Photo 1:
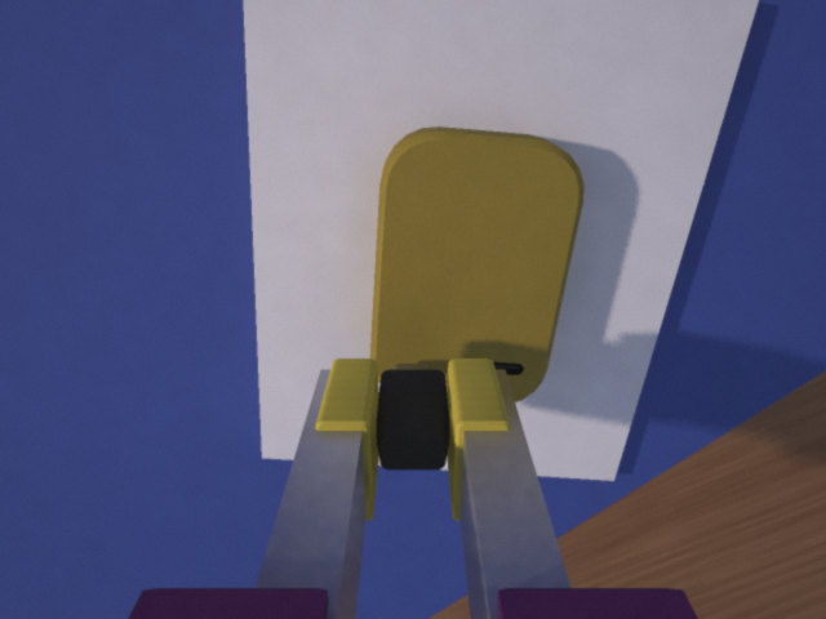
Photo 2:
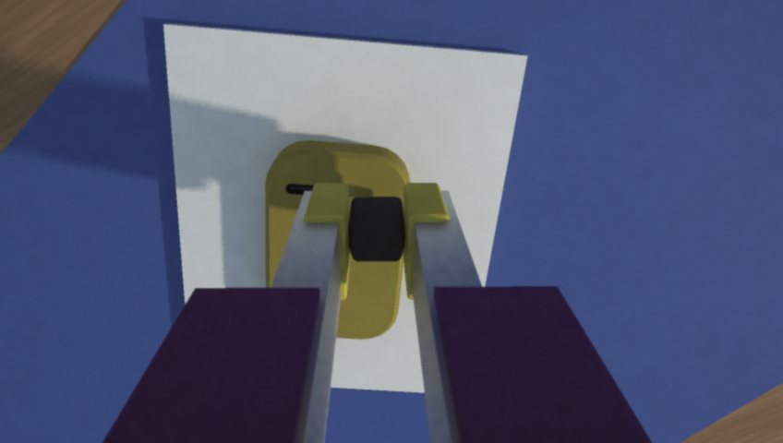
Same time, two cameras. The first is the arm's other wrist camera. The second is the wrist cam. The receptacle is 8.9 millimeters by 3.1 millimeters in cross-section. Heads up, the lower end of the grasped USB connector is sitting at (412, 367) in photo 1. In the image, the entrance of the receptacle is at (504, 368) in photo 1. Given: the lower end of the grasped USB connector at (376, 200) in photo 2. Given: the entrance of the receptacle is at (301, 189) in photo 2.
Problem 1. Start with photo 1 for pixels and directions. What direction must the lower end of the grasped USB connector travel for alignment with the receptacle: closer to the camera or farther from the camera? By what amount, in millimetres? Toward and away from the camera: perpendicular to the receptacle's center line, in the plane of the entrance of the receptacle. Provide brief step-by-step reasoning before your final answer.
Photo 1: leading end at (412, 367), receptacle at (504, 368)
Photo 2: leading end at (376, 200), receptacle at (301, 189)
Let g be the gap along the axis, d the offset away from photo 1's camera, and s the offset to the right in photo 1
s ≈ -20.0 mm
In photo 1 it looks -5.4 mm out along the axis: 0.53 g + 0.84 d + 0.13 s = -5.4
In photo 2 it looks -4.2 mm out along the axis: 0.37 g - 0.79 d + 0.48 s = -4.2
Solving: g = 3.2 mm, d = -5.3 mm
Final answer: 5.3 mm farther

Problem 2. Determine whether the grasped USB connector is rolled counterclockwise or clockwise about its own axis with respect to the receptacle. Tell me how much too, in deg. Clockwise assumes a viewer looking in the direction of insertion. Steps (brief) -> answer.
Across its leading end, its midline runs from (394, 367) to (431, 367)
Matched to the receptacle, that would run from (394, 366) to (431, 369)
So it's rolled about 5° counterclockwise
Final answer: 5° counterclockwise

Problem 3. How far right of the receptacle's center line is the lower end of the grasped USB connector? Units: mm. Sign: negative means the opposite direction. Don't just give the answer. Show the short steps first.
Leading end at (412, 367), receptacle at (504, 368)
Gap along the axis ≈ 3.2 mm
Pushed straight in, it lands at (412, 360)
Its miss has a component of 88.9 px left
Scale that way ≈ 4.45 px/mm
Offset = 88.9 / 4.45 = 20.0 mm
Final answer: -20.0
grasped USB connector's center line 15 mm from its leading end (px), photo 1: (412, 407)
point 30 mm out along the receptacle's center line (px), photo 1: (530, 455)
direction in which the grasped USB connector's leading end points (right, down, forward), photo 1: [0.00, -0.41, 0.91]
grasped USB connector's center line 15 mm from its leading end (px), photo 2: (376, 222)
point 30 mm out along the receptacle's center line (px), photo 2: (284, 236)
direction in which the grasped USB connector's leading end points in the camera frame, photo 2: [-0.01, -0.40, 0.91]
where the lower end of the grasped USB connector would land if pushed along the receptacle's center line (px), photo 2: (376, 196)
